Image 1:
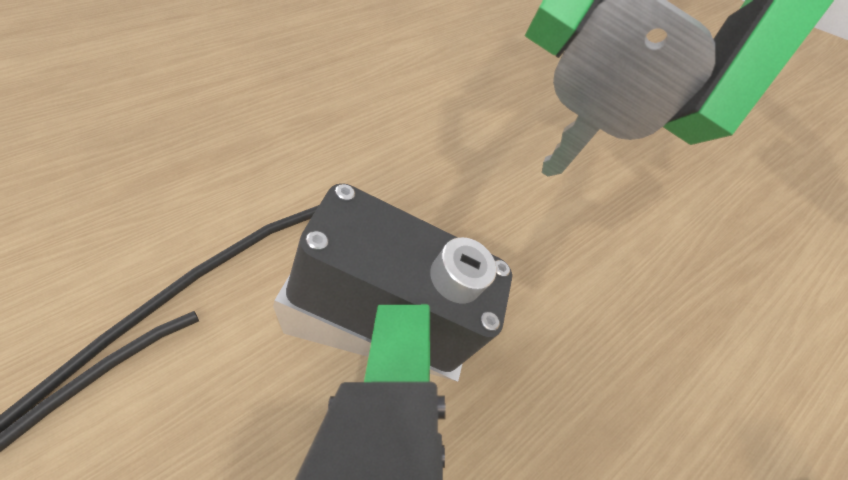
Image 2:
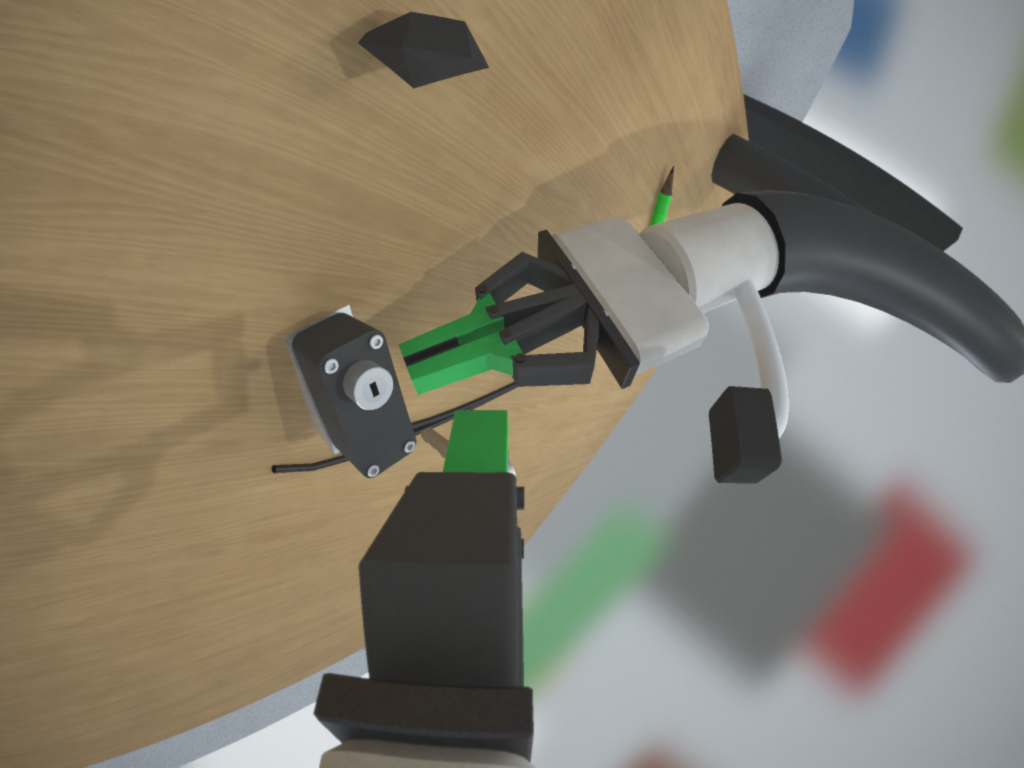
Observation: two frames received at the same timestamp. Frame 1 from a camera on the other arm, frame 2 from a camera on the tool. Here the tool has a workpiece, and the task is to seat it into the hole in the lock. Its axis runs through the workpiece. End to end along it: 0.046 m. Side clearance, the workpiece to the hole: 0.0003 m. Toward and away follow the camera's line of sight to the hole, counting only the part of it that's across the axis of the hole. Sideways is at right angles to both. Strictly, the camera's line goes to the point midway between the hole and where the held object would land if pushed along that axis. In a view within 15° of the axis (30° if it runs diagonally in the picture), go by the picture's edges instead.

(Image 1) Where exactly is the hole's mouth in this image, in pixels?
(470, 261)

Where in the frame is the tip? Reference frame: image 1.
(545, 172)

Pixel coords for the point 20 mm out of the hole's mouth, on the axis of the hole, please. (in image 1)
(499, 227)

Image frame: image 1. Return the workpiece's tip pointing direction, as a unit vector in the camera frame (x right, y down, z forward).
[-0.36, 0.55, 0.76]

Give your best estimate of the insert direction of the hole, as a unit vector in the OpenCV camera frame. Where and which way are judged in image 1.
[-0.37, 0.53, 0.76]

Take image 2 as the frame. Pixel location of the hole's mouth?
(374, 389)

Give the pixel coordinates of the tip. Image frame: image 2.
(423, 432)

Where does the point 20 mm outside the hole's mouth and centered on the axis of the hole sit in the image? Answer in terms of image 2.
(398, 406)

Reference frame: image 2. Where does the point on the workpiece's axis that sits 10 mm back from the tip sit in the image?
(440, 445)

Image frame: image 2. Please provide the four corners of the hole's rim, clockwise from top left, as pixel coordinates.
(369, 384), (375, 380), (379, 394), (373, 397)

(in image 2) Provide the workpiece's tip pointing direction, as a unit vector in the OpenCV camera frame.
[-0.70, -0.36, 0.62]

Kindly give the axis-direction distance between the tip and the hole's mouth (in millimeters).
42.5

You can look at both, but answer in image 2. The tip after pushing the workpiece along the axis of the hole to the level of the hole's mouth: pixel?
(367, 391)

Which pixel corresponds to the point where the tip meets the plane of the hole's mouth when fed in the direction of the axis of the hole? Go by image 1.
(475, 255)

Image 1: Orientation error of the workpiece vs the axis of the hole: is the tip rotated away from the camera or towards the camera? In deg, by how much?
0 deg

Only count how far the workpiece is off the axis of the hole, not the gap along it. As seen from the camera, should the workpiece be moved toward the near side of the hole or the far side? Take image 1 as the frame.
near

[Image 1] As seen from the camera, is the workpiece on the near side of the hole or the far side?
far

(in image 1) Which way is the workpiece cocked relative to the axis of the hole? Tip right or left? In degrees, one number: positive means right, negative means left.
+1

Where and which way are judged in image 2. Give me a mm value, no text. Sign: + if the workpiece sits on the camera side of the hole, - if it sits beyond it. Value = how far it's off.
2.5
